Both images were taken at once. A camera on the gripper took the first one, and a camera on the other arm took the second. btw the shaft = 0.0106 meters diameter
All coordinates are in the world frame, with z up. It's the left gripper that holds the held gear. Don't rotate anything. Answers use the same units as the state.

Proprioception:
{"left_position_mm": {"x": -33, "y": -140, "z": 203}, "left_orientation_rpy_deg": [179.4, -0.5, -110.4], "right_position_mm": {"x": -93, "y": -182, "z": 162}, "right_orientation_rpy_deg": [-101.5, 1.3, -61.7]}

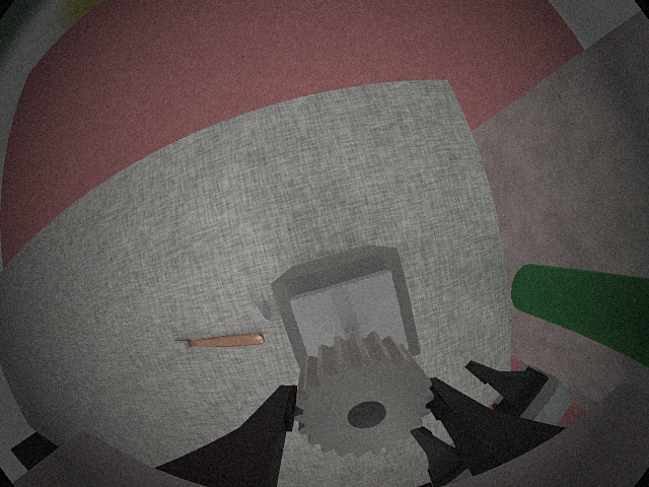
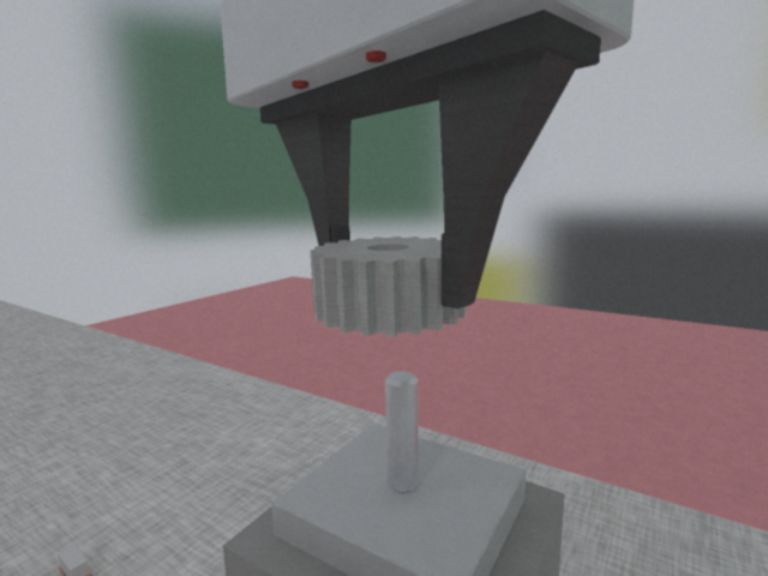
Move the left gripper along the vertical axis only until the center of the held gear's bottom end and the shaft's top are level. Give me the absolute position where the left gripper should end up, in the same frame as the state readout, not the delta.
{"x": -33, "y": -140, "z": 182}
